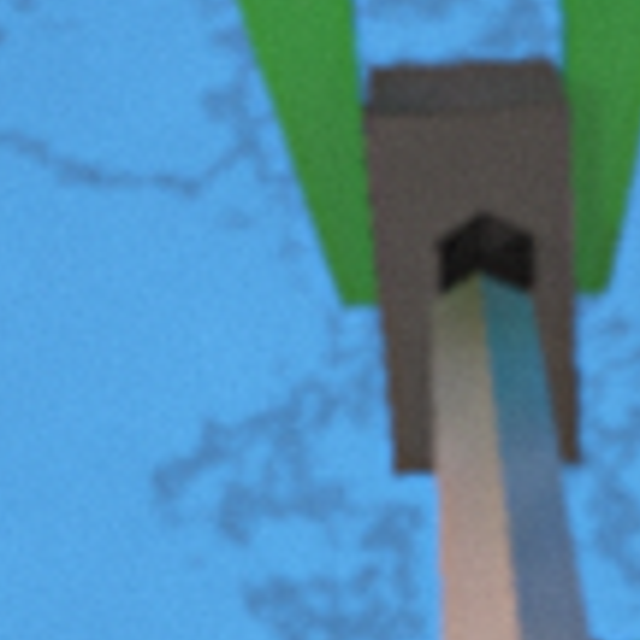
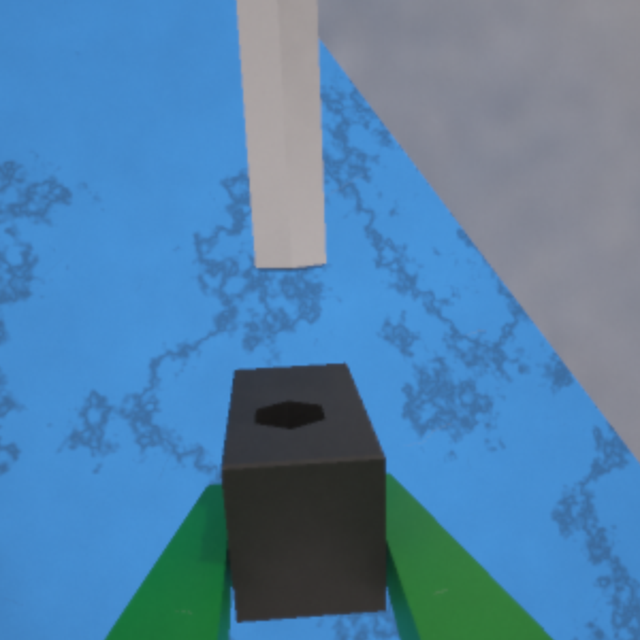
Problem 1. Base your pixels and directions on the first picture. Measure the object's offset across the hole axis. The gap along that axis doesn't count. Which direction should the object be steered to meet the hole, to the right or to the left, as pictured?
It should be steered to the right.
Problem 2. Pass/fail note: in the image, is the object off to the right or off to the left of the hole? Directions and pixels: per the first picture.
Off to the left
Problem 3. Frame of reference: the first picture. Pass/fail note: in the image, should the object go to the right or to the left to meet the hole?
To the right
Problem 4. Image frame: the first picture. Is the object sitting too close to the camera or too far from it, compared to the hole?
Too close
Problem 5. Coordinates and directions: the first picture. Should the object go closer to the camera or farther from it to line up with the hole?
Farther
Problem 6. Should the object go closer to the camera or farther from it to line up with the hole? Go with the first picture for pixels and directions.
Farther
